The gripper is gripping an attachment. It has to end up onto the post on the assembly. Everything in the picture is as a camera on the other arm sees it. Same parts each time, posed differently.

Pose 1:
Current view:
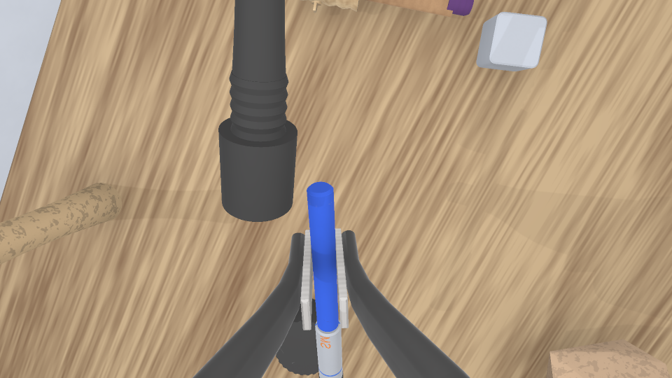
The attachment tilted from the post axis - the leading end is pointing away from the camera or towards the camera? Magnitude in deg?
2° away
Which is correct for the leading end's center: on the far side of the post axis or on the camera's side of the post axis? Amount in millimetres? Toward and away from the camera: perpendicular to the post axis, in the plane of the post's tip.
6.2 mm to the camera's side
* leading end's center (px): [257, 201]

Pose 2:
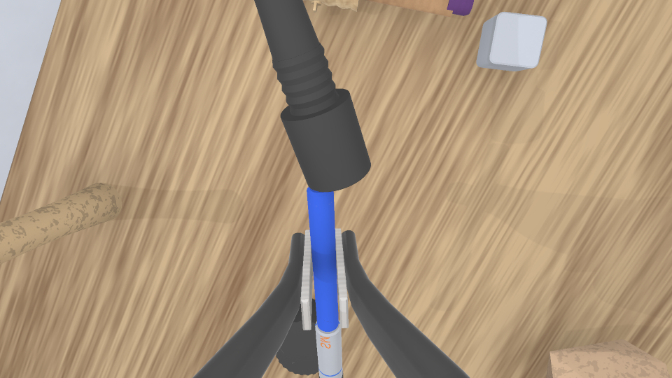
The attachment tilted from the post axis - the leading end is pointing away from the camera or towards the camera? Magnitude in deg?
2° towards
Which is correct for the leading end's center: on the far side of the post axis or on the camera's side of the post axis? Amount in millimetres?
0.6 mm to the camera's side
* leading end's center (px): [338, 173]

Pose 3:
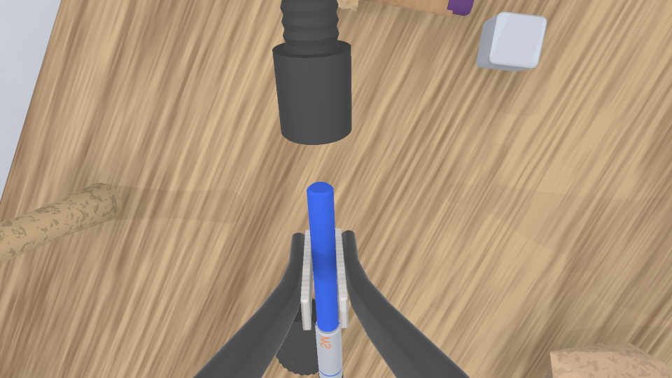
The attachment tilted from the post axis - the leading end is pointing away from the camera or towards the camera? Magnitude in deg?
0°
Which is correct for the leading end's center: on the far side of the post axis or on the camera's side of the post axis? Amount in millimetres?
0.0 mm
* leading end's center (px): [316, 129]

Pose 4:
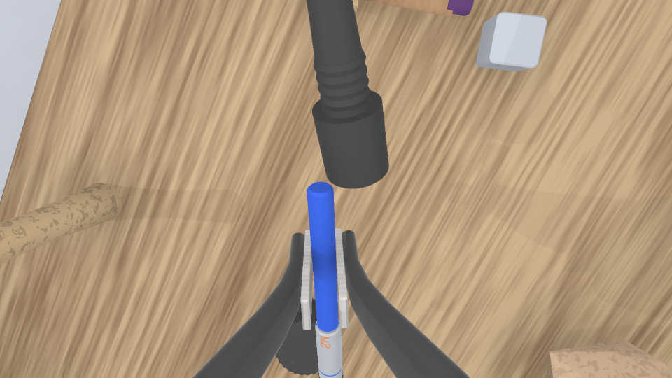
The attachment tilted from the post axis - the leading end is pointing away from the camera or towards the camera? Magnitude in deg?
7° away
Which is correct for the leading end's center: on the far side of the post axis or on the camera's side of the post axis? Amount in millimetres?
5.4 mm to the far side
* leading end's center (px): [357, 169]
